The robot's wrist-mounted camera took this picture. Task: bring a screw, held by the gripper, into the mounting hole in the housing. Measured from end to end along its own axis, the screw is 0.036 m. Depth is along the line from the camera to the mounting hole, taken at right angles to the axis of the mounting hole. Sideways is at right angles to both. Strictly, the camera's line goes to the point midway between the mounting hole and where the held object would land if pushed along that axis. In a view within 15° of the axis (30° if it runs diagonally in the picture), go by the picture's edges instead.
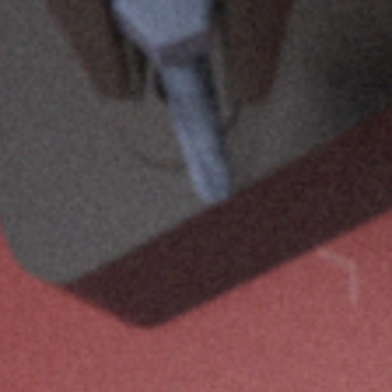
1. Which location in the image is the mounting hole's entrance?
(172, 78)
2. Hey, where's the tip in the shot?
(213, 180)
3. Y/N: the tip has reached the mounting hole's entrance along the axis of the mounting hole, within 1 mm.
no
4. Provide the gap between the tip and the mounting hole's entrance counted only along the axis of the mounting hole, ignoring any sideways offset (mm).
6.7
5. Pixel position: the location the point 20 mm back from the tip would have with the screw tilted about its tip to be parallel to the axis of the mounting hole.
(130, 94)
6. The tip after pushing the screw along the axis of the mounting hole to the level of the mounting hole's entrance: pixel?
(235, 202)
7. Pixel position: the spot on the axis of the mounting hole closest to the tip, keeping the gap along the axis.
(147, 48)
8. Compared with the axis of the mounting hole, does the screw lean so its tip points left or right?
left
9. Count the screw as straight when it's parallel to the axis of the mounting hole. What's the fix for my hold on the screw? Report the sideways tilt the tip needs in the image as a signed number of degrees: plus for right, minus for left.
13°
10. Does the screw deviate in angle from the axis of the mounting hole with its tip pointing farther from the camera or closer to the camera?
farther
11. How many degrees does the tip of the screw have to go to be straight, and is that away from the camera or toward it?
13°, toward the camera
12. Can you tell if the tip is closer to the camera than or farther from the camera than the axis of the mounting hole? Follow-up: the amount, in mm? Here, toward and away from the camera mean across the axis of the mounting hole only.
16.5 mm closer
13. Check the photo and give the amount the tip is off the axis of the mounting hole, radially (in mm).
17.1
